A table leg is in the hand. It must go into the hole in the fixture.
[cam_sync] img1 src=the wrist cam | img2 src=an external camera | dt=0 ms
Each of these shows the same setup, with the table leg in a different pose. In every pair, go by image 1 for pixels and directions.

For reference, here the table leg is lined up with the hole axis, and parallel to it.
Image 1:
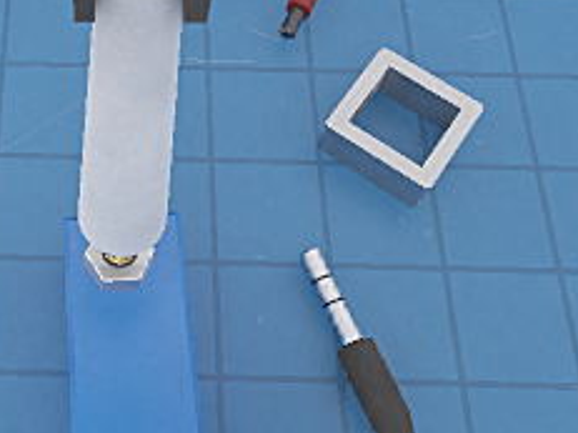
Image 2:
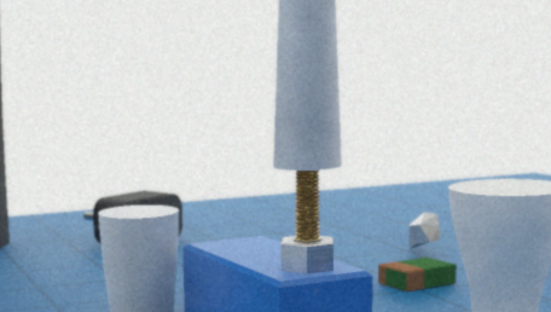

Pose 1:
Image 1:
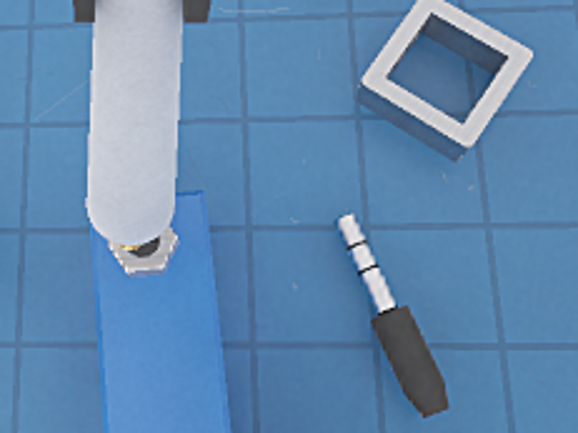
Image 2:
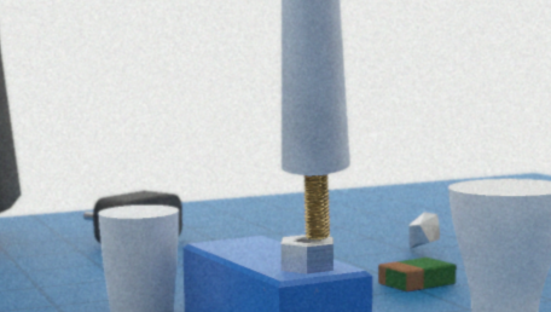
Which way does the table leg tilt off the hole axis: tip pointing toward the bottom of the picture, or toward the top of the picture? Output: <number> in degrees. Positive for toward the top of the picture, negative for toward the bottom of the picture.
-7.6

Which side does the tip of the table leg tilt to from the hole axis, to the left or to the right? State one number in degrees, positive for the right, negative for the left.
-5.6

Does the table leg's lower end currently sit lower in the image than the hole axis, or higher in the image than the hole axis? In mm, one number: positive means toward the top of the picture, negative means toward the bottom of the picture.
0.6
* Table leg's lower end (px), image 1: (129, 236)
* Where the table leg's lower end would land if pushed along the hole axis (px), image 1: (129, 237)
